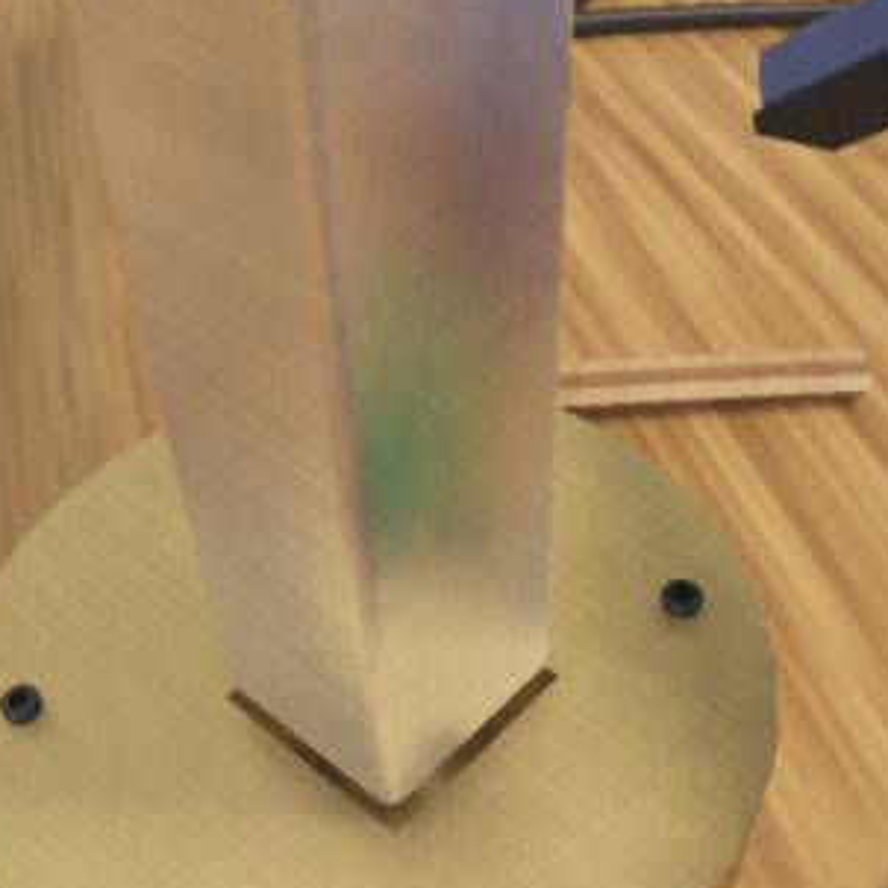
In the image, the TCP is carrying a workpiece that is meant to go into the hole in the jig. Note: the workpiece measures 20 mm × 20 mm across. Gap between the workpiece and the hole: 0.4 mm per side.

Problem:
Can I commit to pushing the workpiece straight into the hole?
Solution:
Yes. It's lined up and straight, so push it straight in.

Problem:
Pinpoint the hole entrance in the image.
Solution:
[391, 687]

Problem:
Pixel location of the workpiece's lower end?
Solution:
[387, 666]

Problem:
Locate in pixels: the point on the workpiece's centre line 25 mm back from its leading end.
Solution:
[363, 454]

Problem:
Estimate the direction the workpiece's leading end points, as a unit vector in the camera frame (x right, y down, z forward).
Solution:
[0.00, 0.62, 0.78]

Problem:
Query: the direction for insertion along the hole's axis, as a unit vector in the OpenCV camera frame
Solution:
[0.00, 0.63, 0.78]

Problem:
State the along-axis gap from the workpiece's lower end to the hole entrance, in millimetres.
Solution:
3.1

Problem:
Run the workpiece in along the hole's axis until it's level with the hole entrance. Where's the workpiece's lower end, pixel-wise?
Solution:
[389, 687]
